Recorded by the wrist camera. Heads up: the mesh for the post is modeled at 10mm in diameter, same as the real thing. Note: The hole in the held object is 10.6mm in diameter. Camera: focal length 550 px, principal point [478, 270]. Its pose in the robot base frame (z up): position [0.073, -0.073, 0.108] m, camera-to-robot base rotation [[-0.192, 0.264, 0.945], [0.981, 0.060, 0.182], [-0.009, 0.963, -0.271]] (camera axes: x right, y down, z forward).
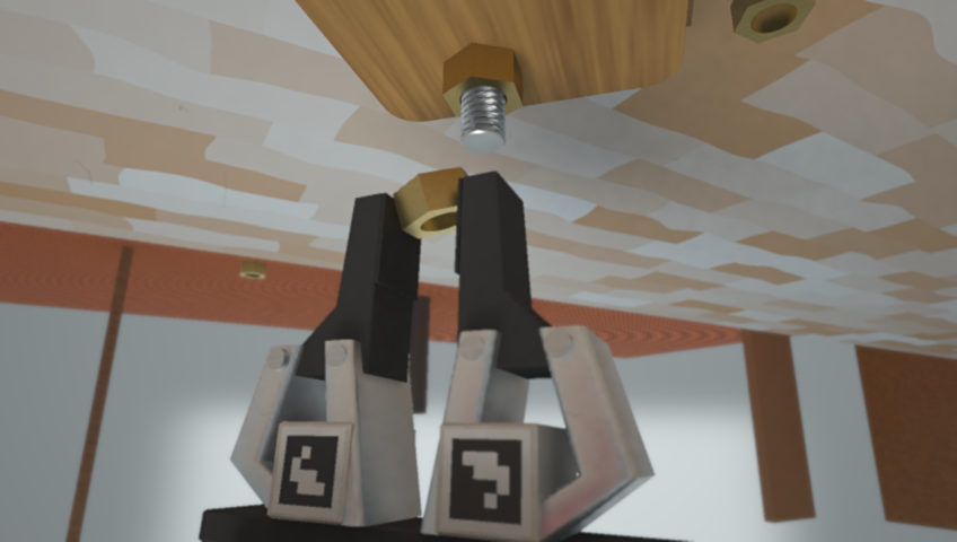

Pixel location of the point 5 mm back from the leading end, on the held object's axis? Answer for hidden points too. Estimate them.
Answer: [439, 207]
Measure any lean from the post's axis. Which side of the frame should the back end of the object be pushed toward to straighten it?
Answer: Left
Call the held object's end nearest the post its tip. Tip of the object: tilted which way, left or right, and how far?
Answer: 17° to the left
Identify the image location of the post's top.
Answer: [483, 143]
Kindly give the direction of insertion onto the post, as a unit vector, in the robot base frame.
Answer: [0.00, 0.00, -1.00]
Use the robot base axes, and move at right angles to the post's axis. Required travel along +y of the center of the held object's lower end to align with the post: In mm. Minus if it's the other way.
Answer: 9.9
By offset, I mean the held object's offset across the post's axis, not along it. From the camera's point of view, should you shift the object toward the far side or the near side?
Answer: The near side
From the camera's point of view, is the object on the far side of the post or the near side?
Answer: The far side
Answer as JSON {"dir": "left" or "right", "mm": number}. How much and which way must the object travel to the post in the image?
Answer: {"dir": "right", "mm": 10.6}
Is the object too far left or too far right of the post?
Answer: left
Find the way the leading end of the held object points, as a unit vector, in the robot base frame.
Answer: [0.01, -0.29, -0.96]
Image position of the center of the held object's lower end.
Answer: [433, 186]
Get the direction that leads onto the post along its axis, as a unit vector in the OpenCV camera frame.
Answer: [0.01, -0.96, 0.27]
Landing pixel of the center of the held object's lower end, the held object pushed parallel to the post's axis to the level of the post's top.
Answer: [435, 149]
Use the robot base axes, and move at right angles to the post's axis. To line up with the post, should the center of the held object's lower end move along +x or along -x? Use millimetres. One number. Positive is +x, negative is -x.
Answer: -4.8
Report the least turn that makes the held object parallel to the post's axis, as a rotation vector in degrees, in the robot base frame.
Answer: [17, 1, 0]
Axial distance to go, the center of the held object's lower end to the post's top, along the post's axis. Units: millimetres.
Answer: 9.0 mm
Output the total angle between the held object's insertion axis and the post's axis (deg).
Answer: 17 deg
